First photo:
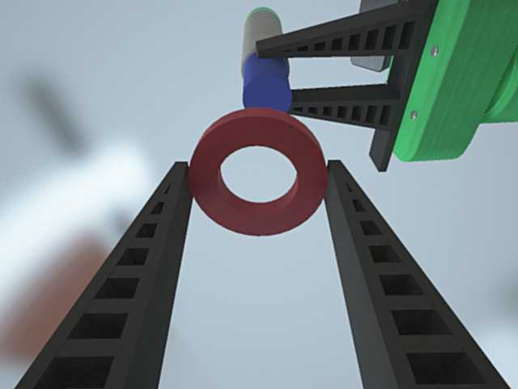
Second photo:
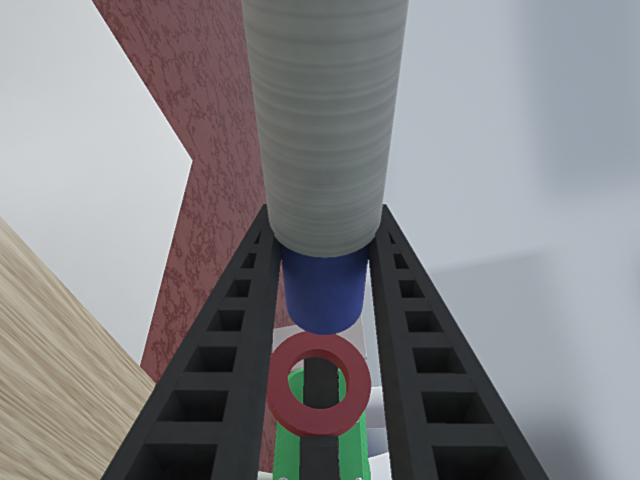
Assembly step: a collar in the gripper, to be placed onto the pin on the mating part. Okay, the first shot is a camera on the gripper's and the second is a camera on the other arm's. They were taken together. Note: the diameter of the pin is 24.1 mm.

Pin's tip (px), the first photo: (267, 99)
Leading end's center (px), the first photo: (258, 171)
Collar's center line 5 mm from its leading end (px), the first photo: (258, 178)
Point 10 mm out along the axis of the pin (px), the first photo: (267, 109)
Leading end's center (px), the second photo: (319, 377)
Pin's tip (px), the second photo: (324, 301)
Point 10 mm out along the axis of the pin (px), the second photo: (324, 319)
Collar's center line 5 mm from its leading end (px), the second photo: (317, 382)
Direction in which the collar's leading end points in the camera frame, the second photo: [0.13, -0.66, -0.74]
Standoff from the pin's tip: 59.7 mm
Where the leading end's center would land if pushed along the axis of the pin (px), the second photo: (317, 290)
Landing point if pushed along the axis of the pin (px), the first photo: (257, 95)
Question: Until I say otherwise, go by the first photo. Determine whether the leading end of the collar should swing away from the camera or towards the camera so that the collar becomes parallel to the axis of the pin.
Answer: Towards
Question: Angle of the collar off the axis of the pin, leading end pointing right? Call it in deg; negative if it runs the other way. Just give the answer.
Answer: 3
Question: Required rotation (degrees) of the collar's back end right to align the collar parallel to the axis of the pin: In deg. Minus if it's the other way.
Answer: 3
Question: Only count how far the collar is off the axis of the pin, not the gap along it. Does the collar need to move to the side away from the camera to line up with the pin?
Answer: Yes
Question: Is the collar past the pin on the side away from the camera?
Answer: No
